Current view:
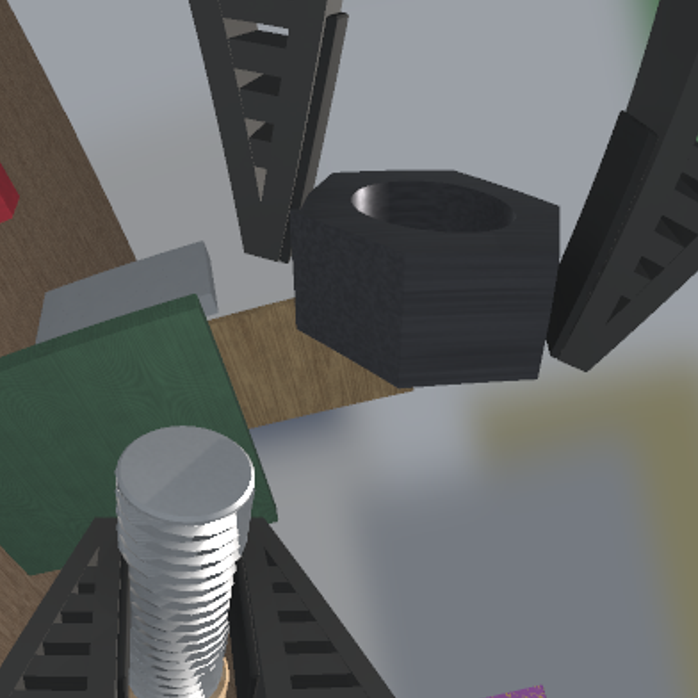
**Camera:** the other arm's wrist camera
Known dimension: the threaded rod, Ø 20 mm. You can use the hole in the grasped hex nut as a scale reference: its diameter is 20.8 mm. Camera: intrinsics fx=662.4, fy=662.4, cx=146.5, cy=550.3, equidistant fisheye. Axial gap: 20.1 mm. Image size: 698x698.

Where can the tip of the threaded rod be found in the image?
(185, 467)
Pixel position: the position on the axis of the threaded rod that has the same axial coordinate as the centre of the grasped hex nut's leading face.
(192, 344)
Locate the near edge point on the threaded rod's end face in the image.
(168, 514)
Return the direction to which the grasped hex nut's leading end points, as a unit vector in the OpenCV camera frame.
[0.17, 0.67, 0.72]
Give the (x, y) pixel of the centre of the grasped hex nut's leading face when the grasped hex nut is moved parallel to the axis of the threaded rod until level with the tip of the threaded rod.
(393, 431)
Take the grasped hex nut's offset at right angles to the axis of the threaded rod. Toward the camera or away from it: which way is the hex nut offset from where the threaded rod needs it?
Away
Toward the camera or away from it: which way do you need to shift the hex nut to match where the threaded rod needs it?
Toward
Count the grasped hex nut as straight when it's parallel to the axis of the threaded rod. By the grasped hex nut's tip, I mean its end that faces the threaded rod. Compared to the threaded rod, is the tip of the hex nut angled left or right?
Right.
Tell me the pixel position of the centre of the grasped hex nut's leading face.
(427, 320)
